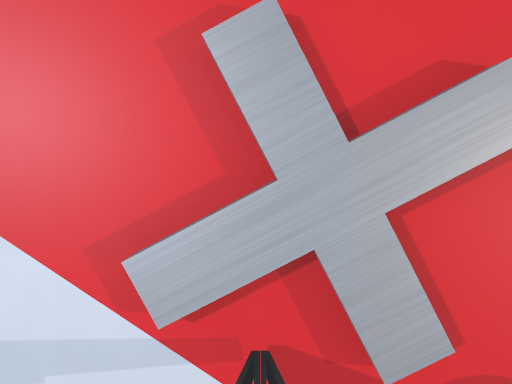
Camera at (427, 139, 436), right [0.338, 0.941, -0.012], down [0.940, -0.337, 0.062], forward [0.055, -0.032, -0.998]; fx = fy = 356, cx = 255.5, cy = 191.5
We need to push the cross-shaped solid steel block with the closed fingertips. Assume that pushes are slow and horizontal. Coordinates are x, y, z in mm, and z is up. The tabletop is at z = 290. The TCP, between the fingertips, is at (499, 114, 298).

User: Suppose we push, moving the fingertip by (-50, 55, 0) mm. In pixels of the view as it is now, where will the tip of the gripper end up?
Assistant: (350, 197)

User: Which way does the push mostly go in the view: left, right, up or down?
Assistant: up

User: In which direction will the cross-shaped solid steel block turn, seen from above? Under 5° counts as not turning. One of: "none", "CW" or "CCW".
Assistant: CCW

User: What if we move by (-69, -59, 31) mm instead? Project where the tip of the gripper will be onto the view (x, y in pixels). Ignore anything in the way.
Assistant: (3, 271)
